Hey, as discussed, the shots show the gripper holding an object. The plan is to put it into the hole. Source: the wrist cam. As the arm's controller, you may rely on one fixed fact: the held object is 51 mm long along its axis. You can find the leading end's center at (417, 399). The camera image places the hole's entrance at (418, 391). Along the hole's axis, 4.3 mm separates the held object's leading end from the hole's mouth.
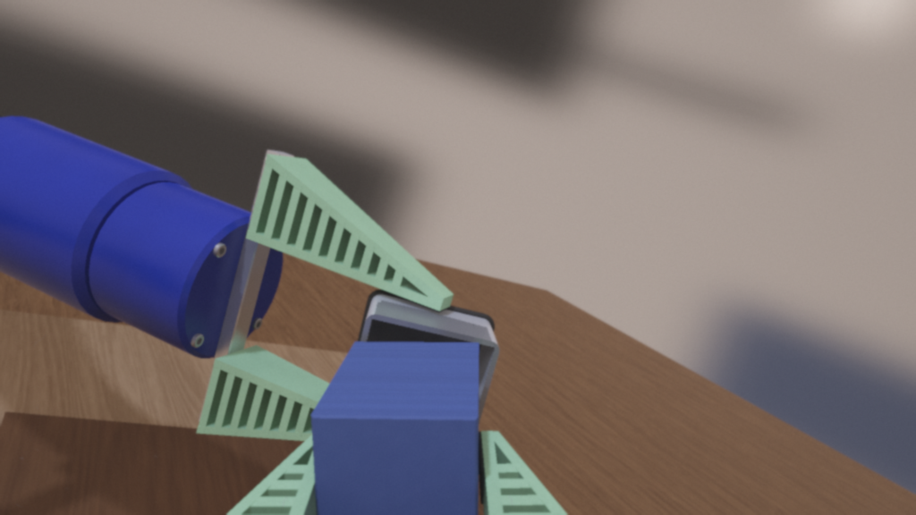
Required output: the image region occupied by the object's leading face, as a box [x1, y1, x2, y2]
[357, 342, 477, 454]

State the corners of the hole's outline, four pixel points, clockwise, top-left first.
(371, 318), (494, 347), (463, 460), (343, 435)

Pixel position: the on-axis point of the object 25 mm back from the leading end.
(408, 438)

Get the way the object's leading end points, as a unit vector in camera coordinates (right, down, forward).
[0.04, -0.20, 0.98]

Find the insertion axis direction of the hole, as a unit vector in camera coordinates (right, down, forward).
[-0.05, -0.19, 0.98]

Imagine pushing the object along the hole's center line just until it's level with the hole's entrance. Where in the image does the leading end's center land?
(418, 394)

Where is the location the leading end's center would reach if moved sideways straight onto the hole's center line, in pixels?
(418, 396)

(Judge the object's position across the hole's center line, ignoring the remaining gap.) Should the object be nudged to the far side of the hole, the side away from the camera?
No

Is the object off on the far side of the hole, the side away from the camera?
Yes

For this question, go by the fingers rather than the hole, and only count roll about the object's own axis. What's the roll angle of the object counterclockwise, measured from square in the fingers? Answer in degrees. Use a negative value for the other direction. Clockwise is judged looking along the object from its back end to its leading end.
0

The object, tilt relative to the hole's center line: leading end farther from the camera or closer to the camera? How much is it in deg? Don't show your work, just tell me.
1° closer

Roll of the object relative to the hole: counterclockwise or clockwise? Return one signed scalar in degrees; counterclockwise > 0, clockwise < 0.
15

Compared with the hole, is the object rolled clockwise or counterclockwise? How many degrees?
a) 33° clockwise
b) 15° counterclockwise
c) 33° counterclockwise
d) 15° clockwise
b

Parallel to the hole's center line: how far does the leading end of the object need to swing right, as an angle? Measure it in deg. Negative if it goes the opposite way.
-5

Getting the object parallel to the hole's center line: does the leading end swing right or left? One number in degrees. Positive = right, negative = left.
-5
